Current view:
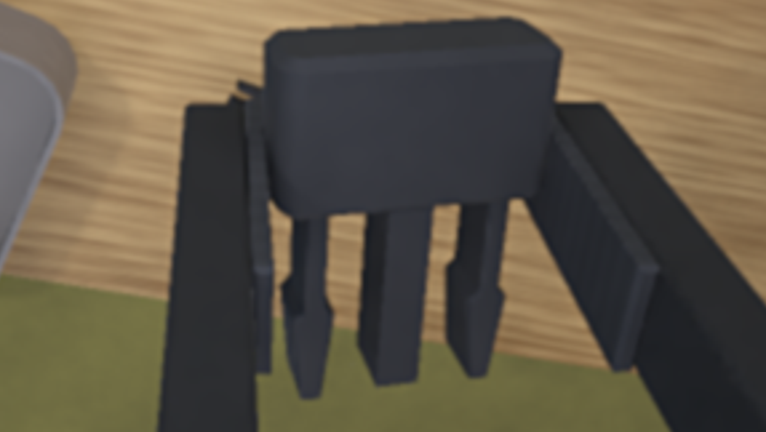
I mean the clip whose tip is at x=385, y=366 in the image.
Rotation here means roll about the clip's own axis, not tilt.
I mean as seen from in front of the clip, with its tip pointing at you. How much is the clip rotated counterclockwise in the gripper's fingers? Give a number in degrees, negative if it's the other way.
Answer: -9
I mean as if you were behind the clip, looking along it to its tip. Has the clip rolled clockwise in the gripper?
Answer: No
